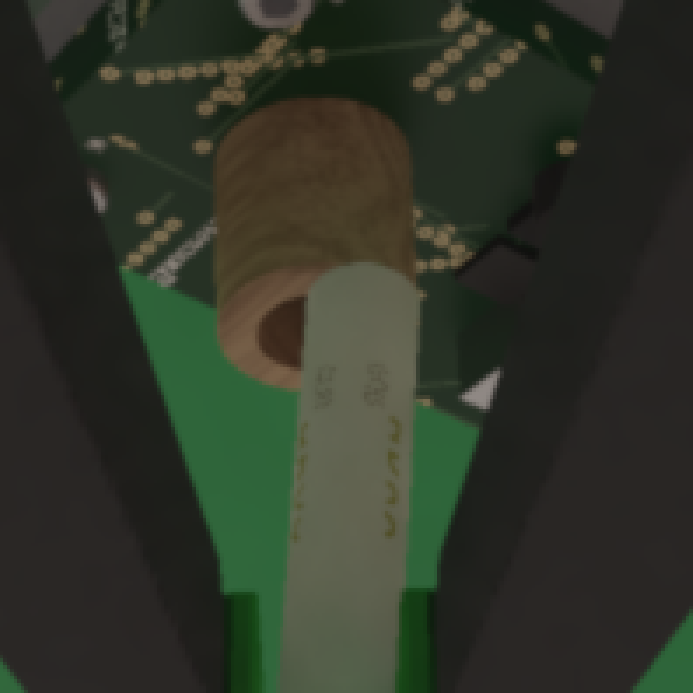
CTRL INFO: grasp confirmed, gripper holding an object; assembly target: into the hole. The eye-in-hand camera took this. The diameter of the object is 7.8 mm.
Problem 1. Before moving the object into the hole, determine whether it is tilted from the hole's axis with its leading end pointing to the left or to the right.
right
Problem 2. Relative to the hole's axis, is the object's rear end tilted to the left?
yes
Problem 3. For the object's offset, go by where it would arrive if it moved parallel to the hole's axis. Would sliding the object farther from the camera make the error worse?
No
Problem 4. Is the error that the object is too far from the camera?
No
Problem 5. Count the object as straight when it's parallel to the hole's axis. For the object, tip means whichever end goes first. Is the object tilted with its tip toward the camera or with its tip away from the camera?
It's tilted 4° with its tip away from the camera.
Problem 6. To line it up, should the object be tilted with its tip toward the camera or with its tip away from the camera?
Tilt it 4° with its tip toward the camera.
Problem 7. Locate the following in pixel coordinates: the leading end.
(364, 293)
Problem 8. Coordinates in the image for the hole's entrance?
(317, 333)
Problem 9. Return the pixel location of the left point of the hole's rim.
(256, 337)
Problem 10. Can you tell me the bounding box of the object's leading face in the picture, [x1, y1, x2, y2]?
[320, 262, 407, 322]
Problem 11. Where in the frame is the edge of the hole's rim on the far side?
(319, 370)
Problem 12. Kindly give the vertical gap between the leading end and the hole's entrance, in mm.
3 mm
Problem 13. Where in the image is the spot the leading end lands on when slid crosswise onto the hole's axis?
(319, 366)
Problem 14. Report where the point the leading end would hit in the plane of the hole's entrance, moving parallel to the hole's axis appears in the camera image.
(362, 259)
